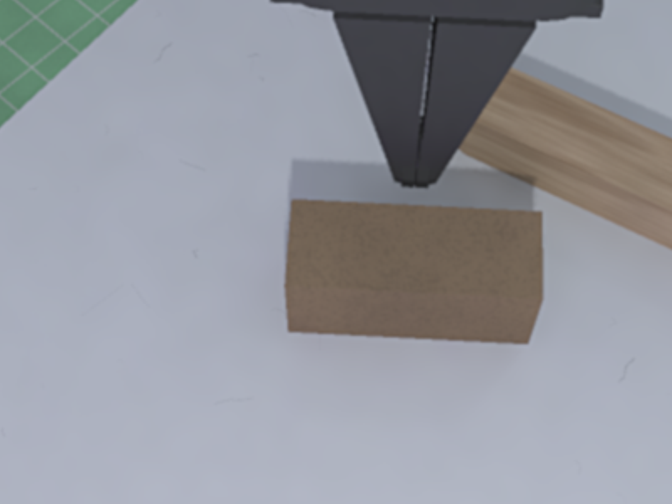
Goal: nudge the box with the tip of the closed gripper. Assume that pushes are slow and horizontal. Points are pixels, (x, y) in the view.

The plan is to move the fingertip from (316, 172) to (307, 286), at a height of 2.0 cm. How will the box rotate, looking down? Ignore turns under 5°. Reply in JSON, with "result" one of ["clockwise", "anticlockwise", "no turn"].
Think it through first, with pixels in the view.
In the view, it goes mostly down.
The center of mass is at (412, 273).
The push's line passes left of the center of mass.
Pushing down, left of the center of mass, turns it counterclockwise.
Answer: {"result": "anticlockwise"}
